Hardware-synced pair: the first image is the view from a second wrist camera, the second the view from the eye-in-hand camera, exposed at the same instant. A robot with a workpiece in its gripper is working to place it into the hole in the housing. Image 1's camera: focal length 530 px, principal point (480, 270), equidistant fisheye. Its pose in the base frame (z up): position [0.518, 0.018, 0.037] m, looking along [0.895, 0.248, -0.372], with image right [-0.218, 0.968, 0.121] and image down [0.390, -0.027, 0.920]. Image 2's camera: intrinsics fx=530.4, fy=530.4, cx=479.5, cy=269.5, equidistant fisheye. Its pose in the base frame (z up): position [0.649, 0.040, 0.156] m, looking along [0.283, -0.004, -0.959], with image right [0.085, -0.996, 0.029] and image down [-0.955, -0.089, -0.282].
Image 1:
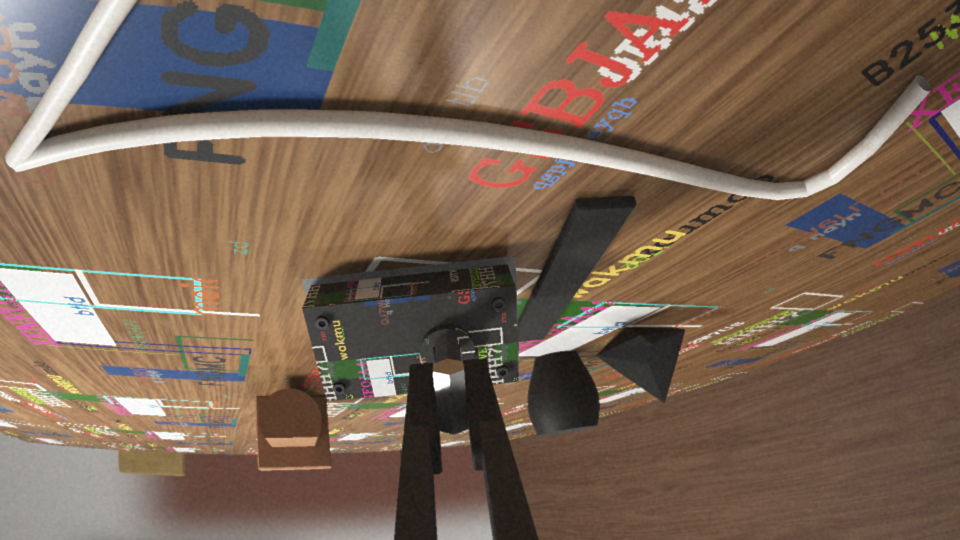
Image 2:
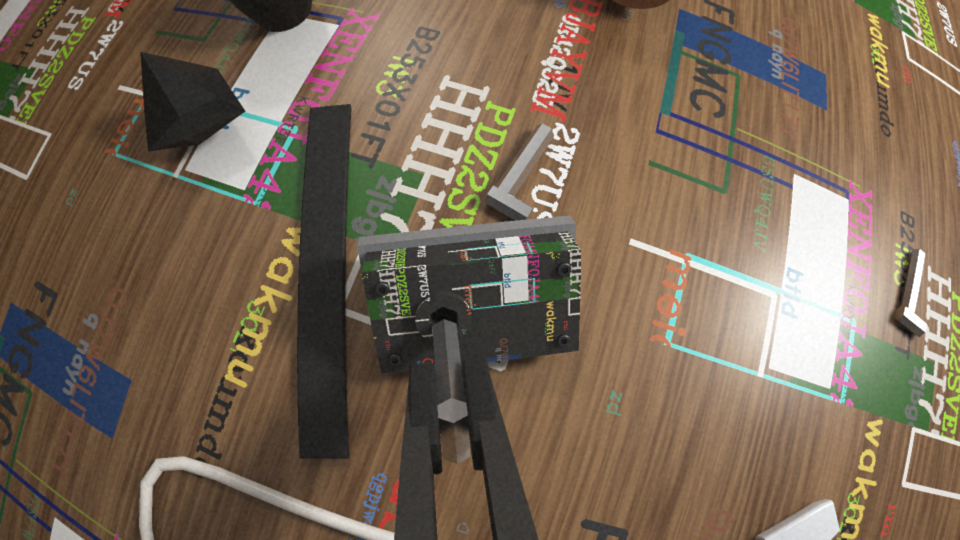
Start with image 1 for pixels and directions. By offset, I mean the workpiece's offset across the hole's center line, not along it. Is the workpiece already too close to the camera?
Yes

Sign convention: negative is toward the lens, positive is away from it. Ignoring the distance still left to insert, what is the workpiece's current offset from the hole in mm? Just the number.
-3

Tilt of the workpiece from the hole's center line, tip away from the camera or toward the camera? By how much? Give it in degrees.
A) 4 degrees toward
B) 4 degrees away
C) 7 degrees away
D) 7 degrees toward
C

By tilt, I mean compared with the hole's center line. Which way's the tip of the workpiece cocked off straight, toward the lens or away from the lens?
Away
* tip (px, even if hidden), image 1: (446, 346)
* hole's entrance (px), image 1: (447, 352)
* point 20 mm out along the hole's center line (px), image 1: (451, 391)
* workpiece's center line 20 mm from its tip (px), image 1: (449, 378)
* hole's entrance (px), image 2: (443, 320)
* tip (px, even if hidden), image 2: (444, 328)
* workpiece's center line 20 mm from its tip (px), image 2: (448, 374)
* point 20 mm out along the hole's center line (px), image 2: (447, 358)
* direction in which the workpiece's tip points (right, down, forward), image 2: [-0.11, -0.54, 0.83]
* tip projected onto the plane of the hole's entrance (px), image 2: (444, 327)
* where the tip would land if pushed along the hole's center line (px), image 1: (446, 345)

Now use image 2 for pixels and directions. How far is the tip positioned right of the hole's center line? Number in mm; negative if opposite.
0
